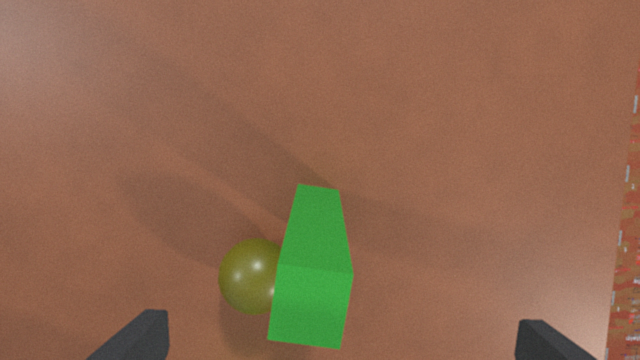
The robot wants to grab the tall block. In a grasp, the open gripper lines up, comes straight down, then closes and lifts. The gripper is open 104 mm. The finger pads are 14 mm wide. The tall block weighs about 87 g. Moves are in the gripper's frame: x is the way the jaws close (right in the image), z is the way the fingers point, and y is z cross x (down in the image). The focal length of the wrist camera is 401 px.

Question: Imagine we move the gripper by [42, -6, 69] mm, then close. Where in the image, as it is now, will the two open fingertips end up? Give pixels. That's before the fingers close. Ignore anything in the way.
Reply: [313, 235] and [537, 241]

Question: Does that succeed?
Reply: No.
